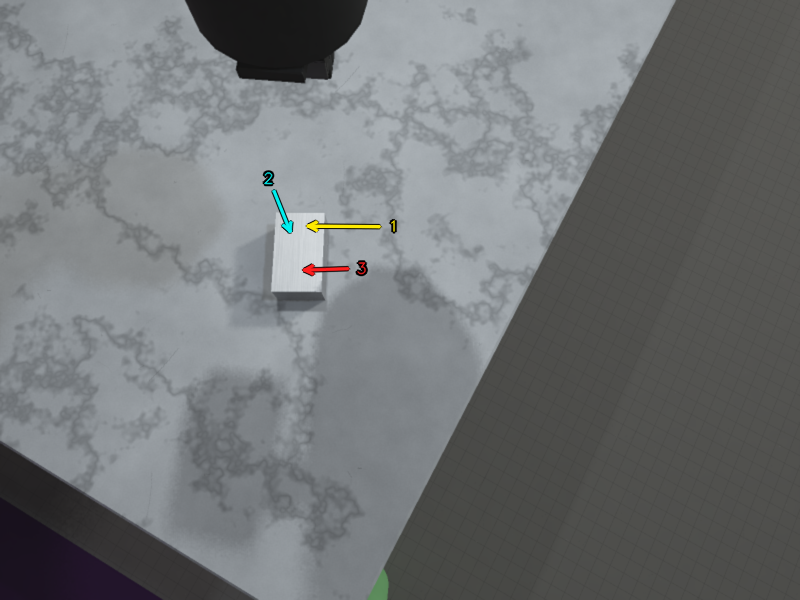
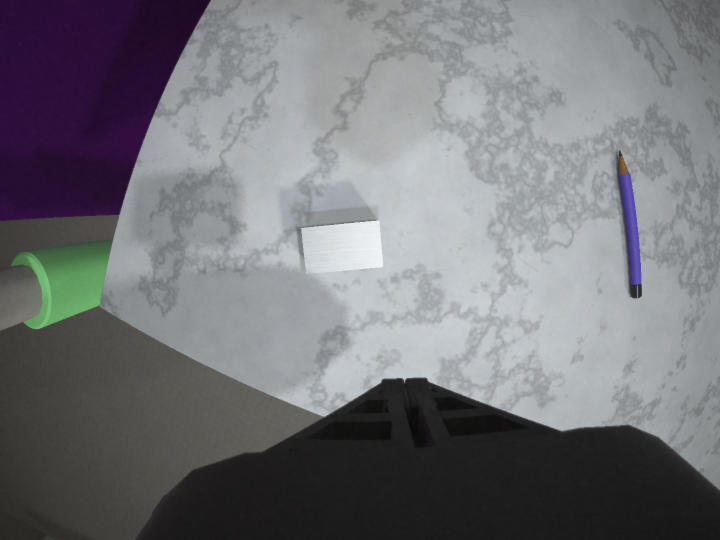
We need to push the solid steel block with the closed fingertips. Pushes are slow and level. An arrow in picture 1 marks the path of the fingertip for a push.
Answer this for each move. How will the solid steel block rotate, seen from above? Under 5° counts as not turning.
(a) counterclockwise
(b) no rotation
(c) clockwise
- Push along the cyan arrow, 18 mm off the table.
b
